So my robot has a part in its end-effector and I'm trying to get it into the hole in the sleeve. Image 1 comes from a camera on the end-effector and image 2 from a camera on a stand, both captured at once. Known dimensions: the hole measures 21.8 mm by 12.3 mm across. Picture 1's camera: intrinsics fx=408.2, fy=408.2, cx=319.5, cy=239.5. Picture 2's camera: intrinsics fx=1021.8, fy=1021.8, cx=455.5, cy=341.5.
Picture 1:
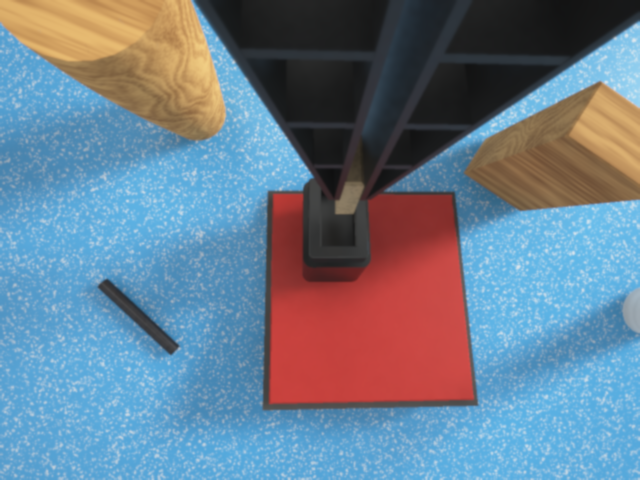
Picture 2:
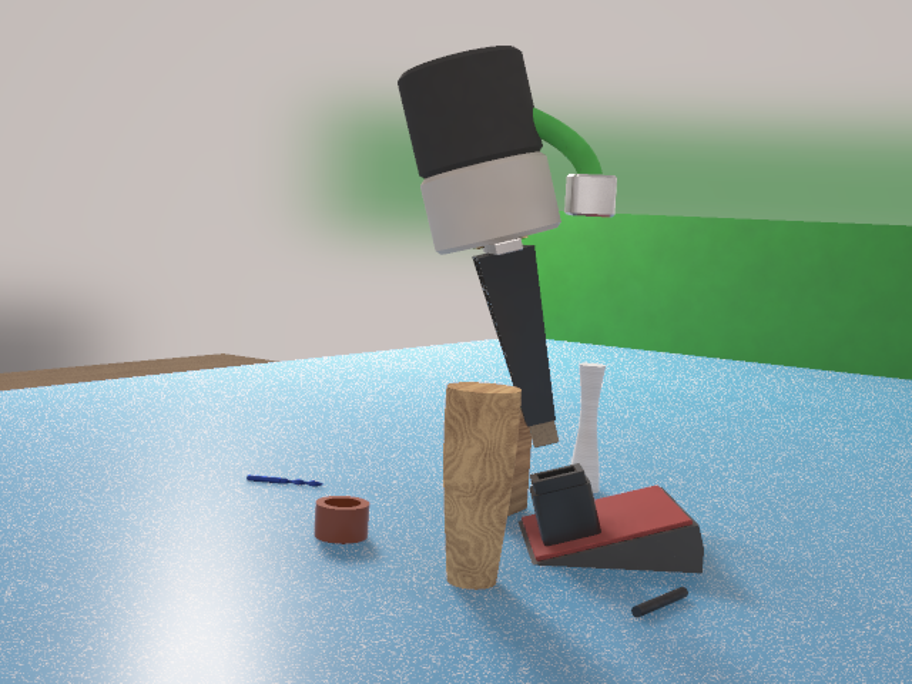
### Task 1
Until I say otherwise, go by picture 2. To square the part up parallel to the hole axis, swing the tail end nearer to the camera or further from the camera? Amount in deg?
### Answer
0 deg

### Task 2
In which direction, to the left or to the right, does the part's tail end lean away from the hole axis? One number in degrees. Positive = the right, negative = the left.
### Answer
0

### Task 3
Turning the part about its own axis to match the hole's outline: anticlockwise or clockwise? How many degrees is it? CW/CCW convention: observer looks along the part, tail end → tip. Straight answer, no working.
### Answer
0 deg

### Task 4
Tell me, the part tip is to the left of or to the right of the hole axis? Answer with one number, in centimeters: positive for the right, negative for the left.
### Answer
-0.2

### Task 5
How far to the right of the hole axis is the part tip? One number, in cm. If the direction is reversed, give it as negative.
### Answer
-0.2

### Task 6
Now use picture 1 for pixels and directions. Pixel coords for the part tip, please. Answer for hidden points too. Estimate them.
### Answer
(343, 192)

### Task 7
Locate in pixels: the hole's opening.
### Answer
(338, 216)

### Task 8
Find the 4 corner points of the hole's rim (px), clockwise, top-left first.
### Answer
(320, 188), (353, 189), (355, 245), (321, 245)

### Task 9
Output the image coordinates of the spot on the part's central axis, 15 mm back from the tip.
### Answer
(349, 172)

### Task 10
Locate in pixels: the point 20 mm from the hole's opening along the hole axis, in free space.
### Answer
(343, 196)

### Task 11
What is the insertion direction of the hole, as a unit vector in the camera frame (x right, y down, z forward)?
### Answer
[-0.05, 0.27, 0.96]

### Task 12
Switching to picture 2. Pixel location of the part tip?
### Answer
(546, 444)

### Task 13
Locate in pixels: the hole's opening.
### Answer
(556, 472)

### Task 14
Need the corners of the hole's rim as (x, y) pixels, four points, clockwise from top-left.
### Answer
(537, 474), (572, 466), (575, 470), (539, 479)

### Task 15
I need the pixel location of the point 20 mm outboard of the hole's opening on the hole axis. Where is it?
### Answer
(549, 440)

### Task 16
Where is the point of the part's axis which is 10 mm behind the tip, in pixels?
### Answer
(542, 428)

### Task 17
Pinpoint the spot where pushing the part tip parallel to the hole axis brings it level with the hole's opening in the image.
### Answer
(553, 473)

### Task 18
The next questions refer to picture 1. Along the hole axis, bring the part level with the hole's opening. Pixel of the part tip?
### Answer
(338, 211)

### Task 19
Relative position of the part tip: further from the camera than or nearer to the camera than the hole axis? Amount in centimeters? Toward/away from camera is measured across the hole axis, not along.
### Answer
Further, 0.2 cm
